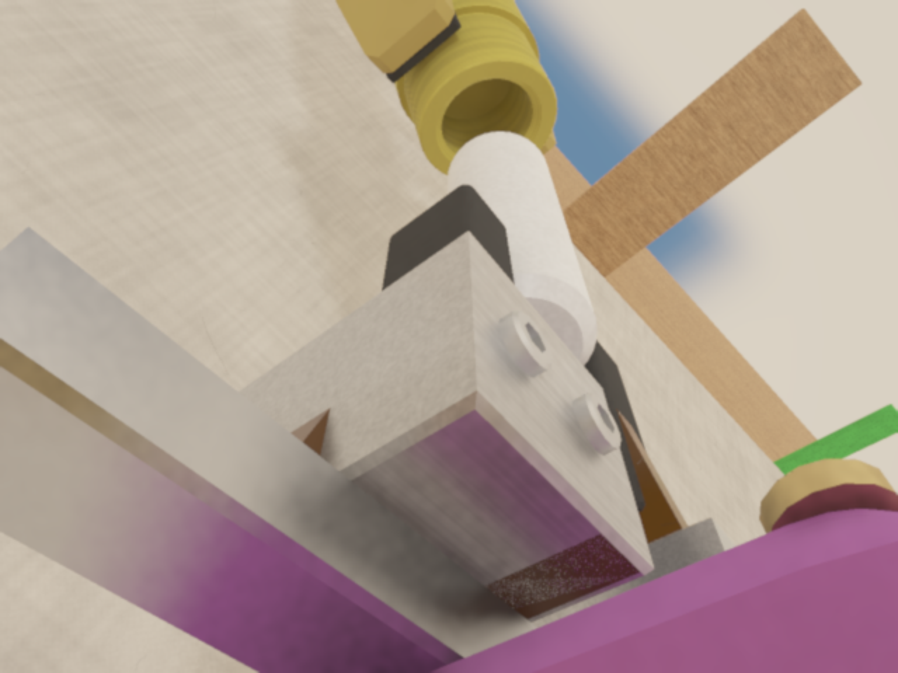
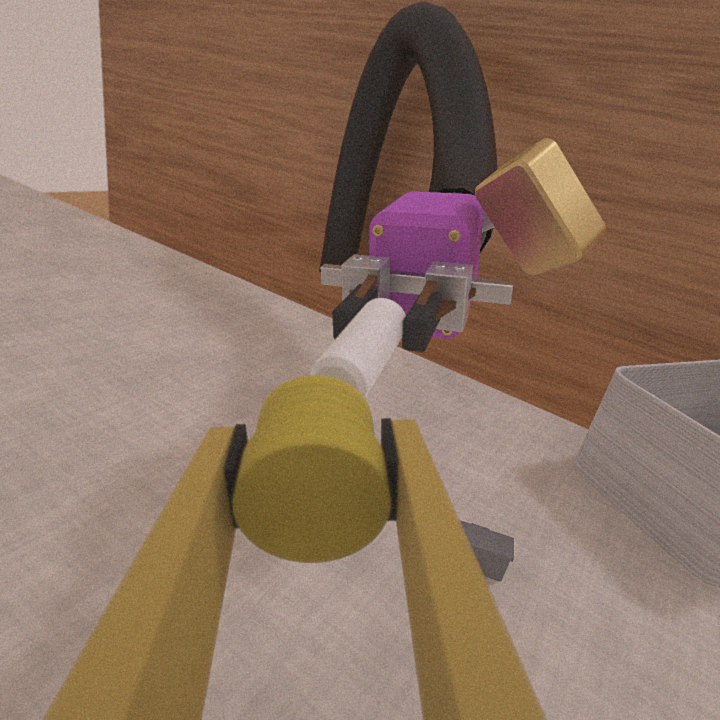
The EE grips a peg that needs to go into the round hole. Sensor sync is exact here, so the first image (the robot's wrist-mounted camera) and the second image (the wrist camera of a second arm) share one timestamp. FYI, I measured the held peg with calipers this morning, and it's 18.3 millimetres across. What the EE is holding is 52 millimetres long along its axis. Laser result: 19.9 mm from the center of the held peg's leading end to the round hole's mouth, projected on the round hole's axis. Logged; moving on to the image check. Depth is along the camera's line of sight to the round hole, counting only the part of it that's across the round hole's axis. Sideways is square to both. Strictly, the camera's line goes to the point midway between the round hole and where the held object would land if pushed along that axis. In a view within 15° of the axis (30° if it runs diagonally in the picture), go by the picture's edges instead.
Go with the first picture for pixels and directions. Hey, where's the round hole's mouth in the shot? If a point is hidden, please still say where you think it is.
(489, 125)

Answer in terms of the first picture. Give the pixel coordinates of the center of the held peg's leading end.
(497, 177)

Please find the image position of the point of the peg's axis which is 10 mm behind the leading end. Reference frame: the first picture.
(500, 200)

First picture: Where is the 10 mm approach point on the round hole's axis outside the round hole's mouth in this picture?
(502, 156)

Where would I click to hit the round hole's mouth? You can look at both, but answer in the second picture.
(316, 423)

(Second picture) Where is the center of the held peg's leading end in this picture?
(335, 387)

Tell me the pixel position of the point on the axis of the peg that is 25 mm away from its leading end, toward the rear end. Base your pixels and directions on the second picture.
(362, 350)

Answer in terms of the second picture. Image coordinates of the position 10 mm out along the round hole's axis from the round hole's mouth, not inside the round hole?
(316, 402)

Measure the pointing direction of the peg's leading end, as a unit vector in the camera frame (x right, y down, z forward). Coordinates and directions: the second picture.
[-0.32, 0.45, -0.83]

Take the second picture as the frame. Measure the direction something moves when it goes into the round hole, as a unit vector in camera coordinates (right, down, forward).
[0.05, 0.46, -0.88]

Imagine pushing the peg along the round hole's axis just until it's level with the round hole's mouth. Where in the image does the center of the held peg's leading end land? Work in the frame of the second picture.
(336, 426)

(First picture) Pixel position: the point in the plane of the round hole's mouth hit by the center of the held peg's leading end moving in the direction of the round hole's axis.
(471, 113)

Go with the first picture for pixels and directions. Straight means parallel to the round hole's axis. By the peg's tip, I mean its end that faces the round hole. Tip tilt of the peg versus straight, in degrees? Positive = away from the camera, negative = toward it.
+21°

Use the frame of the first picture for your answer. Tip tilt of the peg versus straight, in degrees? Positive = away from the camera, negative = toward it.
+21°

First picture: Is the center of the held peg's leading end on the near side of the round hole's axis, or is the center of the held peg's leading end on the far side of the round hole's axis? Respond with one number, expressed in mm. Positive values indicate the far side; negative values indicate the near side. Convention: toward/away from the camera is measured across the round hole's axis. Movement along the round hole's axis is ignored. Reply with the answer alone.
-4.7

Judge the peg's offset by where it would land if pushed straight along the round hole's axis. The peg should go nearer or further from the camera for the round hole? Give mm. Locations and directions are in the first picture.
Further, 4.7 mm.

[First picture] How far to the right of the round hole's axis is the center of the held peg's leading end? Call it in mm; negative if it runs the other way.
-2.4

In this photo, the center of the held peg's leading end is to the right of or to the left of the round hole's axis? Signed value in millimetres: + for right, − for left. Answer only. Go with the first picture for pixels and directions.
-2.4

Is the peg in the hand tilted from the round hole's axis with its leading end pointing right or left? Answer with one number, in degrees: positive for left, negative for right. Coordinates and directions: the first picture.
-5

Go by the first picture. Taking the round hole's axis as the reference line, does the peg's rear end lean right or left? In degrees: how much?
5° left

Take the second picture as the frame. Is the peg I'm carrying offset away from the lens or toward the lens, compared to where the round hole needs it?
It's offset away from the lens.

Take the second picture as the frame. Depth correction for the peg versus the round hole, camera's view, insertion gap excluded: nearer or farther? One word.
nearer

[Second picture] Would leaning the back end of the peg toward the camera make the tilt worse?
Yes

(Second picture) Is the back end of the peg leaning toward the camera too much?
Yes
